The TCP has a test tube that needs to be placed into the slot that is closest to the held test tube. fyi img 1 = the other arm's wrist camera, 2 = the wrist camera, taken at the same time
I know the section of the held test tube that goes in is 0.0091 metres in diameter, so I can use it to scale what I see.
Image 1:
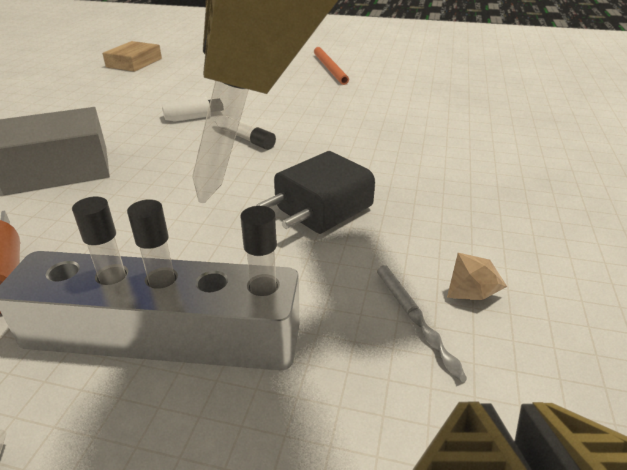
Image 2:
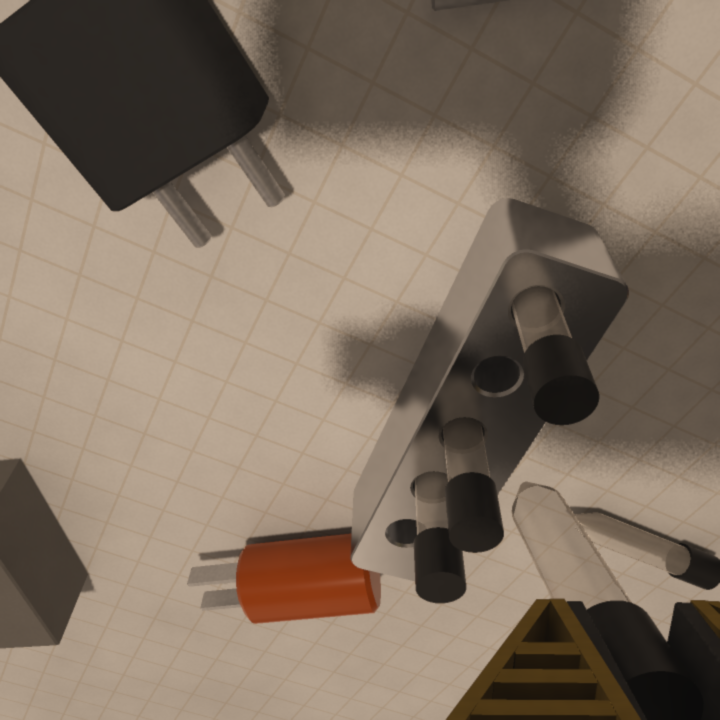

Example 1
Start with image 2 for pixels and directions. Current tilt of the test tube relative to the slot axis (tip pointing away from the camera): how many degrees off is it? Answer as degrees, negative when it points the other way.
17

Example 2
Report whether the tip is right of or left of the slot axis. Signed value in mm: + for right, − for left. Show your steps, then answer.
Tip at (525, 487), slot at (497, 376)
Gap along the axis ≈ 33.7 mm
Pushed straight in, it lands at (500, 373)
Its miss has a component of 4.2 px right
Scale that way ≈ 4.68 px/mm
Offset = 4.2 / 4.68 = 0.9 mm
Final answer: 0.9

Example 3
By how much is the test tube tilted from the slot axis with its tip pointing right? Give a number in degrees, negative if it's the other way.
-9

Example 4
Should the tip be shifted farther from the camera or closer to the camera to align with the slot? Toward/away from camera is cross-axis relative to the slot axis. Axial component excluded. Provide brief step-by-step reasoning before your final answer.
Image 2: tip at (525, 487), slot at (497, 376)
Image 1: tip at (201, 201), slot at (211, 281)
Let g be the gap along the axis, d the offset away from image 2's camera, and s the offset to the right in image 2
s ≈ 0.9 mm
In image 2 it looks 20.3 mm out along the axis: 0.62 g + 0.79 d = 20.3
In image 1 it looks 25.1 mm out along the axis: 0.76 g - 0.16 d - 0.63 s = 25.1
Solving: g = 33.6 mm, d = -0.7 mm
Final answer: Farther
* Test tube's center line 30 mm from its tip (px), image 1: (224, 114)
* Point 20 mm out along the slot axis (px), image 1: (204, 235)
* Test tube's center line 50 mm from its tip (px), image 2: (643, 695)
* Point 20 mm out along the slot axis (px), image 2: (510, 439)
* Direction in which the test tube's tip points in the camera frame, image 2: [-0.03, -0.30, 0.95]
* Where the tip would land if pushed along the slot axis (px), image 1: (214, 282)

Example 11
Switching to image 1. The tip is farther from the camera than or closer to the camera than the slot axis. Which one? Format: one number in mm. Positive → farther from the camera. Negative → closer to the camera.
-0.7

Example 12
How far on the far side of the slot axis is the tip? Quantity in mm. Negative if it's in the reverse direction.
-0.7

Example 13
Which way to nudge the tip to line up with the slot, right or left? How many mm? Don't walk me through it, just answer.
Left, 0.8 mm

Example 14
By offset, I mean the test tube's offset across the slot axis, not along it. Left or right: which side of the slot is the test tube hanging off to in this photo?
right
